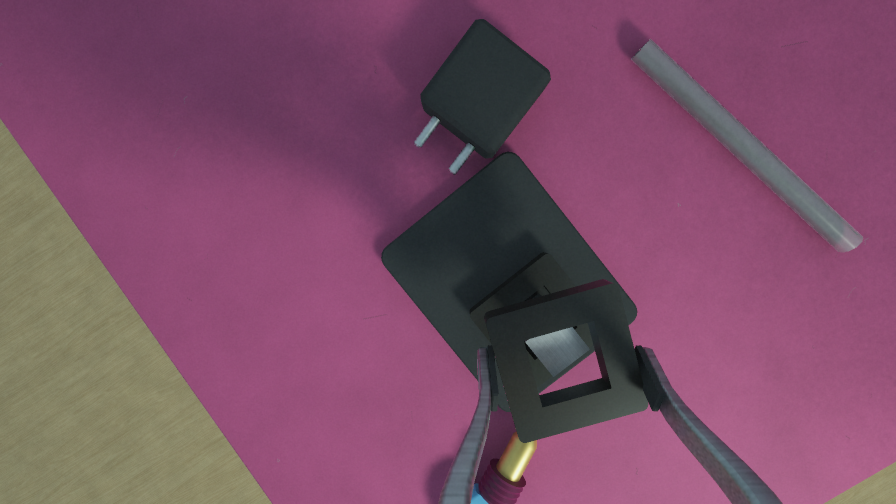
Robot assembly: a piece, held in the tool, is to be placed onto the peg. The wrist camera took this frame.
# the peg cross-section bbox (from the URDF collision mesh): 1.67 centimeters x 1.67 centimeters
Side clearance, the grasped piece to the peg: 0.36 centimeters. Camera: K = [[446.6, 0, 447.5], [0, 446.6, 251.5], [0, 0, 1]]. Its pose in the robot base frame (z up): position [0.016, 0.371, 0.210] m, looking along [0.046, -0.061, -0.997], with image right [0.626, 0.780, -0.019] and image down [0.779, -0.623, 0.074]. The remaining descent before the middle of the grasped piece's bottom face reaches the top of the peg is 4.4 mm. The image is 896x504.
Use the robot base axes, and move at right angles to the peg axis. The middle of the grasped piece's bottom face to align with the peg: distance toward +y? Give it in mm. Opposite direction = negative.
1.2
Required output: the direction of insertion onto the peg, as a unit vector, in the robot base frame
[0.00, 0.00, -1.00]
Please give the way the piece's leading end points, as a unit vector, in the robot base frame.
[-0.03, 0.00, -1.00]
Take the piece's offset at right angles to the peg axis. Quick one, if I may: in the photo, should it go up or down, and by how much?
Up, 2.2 mm
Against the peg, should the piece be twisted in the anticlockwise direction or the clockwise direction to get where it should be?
anticlockwise
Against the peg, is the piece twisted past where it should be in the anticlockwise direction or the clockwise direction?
clockwise
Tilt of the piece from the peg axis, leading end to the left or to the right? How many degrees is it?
Left, 1.1 degrees
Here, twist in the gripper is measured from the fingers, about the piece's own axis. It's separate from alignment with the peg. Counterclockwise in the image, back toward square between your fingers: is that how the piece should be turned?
No
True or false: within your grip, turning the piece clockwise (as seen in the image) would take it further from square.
False
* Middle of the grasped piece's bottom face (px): (560, 355)
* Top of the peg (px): (557, 345)
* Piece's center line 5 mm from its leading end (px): (564, 360)
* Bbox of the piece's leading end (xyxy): [482, 277, 637, 430]
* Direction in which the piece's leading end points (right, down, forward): [0.00, -0.10, 1.00]
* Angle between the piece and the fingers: 28.2 degrees
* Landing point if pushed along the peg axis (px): (558, 351)
